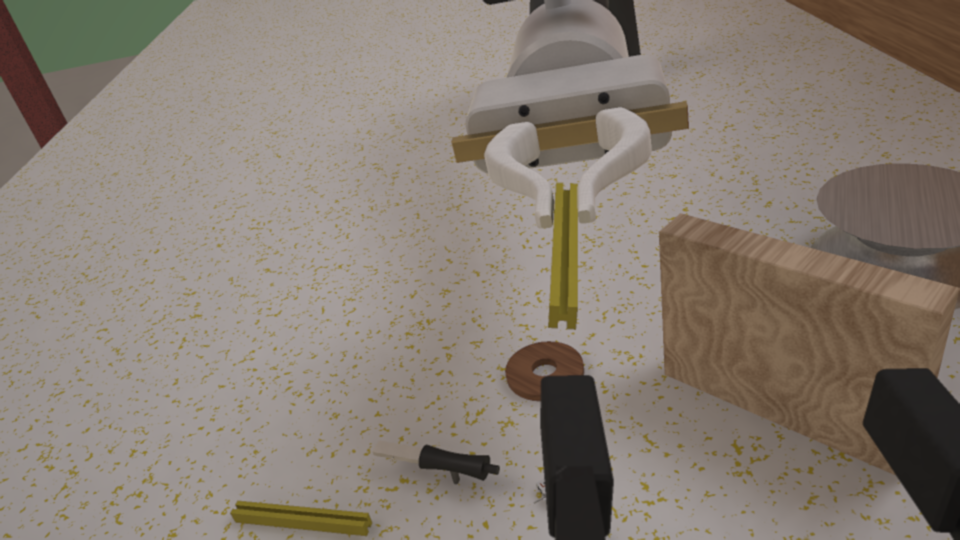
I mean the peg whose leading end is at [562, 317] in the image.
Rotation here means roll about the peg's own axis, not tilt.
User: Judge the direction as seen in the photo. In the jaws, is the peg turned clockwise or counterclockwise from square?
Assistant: Clockwise
